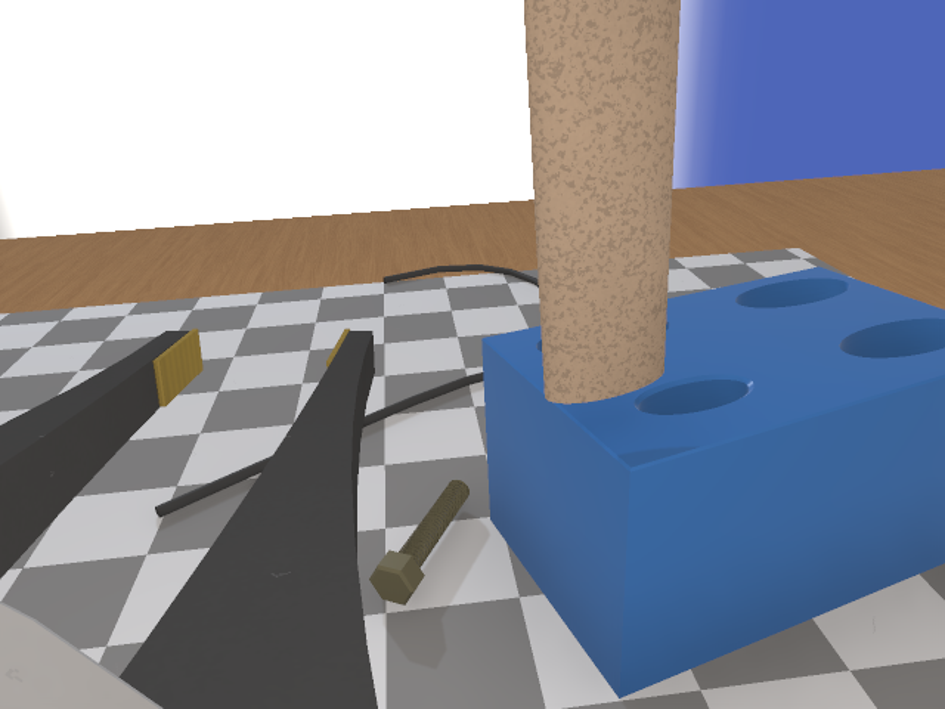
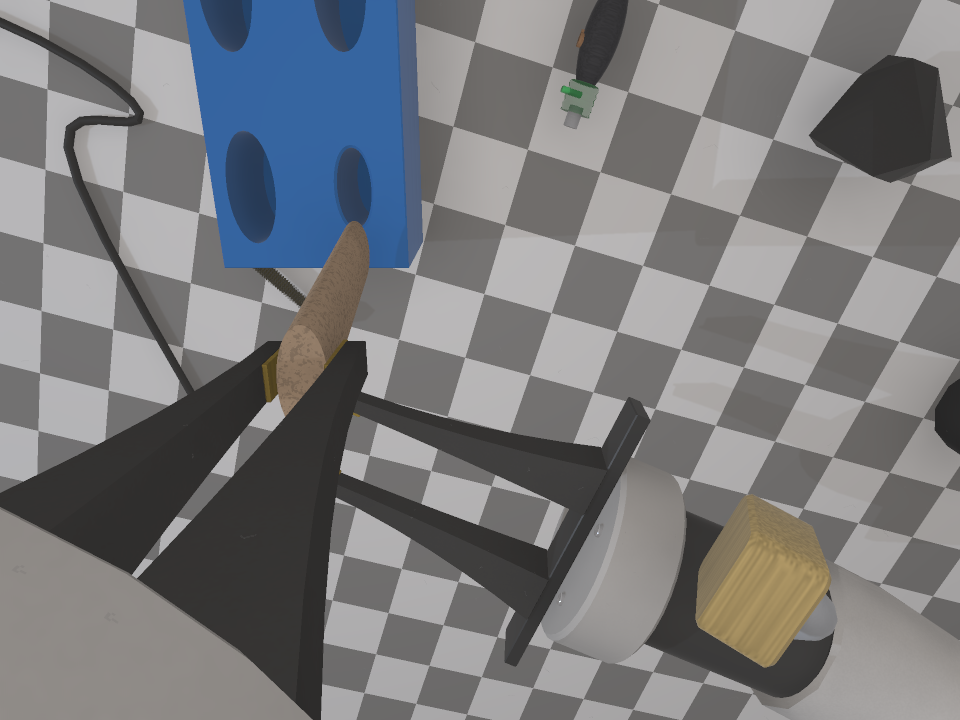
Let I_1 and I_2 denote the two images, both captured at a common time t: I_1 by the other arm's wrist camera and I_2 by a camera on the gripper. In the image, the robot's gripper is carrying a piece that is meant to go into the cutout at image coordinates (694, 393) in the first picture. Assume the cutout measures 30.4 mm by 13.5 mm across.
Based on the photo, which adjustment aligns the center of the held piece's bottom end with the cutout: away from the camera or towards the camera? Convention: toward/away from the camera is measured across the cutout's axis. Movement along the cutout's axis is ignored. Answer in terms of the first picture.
away
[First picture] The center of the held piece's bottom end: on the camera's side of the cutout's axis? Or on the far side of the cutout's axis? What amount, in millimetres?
camera's side, 15.1 mm
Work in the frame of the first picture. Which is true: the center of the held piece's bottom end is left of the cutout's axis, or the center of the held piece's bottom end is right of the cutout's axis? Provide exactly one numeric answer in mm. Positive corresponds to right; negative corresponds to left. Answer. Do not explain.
-20.1
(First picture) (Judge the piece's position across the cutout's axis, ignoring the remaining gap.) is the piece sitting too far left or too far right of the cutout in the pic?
too far left
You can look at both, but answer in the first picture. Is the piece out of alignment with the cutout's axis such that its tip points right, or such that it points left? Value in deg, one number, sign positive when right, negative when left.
1
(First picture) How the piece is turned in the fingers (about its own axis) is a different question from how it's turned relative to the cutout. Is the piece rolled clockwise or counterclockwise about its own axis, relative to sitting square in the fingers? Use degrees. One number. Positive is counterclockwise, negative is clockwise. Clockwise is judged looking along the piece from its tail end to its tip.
-5
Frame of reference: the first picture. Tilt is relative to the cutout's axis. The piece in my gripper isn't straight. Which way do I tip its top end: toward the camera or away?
Away from the camera.
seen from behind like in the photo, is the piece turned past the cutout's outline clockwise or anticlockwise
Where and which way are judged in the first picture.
clockwise
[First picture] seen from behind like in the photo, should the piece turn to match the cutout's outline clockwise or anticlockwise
anticlockwise
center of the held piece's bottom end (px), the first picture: (605,382)
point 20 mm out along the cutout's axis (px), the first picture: (701,315)
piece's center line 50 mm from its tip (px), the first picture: (604,158)
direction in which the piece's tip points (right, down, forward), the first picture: [0.09, 0.86, 0.51]
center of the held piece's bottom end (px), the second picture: (354,257)
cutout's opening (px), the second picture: (353,188)
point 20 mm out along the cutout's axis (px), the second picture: (342,193)
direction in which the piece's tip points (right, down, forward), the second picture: [-0.08, -0.43, 0.90]
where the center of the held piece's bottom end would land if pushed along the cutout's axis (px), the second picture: (358,253)
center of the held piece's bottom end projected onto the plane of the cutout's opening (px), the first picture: (604,418)
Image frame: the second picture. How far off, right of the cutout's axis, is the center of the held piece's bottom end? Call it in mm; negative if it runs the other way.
0.2
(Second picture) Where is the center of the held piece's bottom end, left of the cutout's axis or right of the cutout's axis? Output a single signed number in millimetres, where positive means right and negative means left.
0.2
